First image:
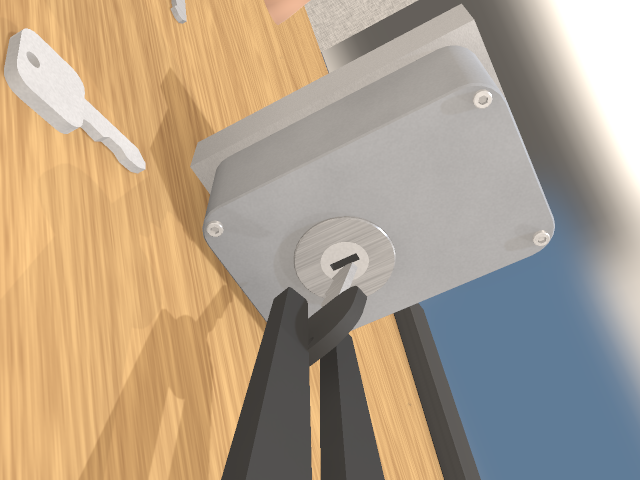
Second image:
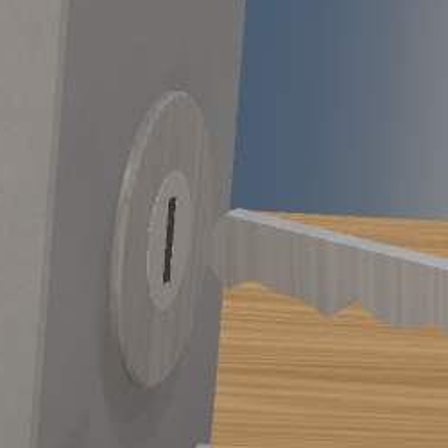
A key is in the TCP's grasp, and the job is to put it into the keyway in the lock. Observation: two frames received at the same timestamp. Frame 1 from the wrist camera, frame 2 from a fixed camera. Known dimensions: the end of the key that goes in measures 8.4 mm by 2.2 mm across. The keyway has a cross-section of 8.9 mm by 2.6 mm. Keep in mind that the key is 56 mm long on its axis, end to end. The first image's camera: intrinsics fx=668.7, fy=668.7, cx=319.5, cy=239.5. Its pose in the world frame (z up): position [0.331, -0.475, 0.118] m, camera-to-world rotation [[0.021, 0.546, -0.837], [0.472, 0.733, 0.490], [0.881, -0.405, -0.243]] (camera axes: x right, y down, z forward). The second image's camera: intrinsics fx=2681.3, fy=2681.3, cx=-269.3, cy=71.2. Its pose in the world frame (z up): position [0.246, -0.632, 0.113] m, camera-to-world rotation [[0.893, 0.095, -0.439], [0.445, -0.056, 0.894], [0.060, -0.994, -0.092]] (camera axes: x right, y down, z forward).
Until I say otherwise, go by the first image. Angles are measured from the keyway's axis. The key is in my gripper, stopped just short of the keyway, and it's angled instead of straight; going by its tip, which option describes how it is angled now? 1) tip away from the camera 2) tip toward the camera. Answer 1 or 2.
1
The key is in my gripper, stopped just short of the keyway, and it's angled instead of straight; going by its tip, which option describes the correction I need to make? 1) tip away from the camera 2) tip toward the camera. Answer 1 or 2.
2
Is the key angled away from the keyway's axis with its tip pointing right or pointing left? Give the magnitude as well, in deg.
10° right
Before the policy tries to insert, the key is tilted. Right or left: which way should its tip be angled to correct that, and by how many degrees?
Left, 10 degrees
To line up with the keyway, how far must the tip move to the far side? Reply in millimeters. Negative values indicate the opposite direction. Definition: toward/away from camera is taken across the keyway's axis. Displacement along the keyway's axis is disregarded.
0.1
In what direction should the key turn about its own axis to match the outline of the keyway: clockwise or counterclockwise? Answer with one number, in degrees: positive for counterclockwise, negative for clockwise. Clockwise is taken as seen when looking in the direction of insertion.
-16
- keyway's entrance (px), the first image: (344, 262)
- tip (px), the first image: (345, 269)
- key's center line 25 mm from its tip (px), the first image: (331, 303)
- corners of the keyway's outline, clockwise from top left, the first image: (329, 264), (356, 252), (360, 259), (333, 270)
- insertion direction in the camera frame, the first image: [-0.02, -0.55, 0.84]
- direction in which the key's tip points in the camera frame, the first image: [0.19, -0.31, 0.93]
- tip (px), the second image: (208, 243)
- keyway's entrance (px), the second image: (169, 240)
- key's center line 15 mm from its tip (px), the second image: (334, 276)
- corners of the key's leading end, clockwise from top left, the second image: (201, 235), (214, 228), (215, 251), (202, 258)
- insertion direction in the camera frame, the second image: [-0.89, -0.09, 0.44]
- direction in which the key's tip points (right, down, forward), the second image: [-0.70, -0.17, 0.70]
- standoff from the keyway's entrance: 4.1 mm
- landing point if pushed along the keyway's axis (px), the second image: (169, 238)
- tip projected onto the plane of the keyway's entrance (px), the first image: (345, 261)
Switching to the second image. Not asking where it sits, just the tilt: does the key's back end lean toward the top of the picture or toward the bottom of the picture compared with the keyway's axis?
down
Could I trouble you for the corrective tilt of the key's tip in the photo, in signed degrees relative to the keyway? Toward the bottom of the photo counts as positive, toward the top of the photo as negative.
+6°
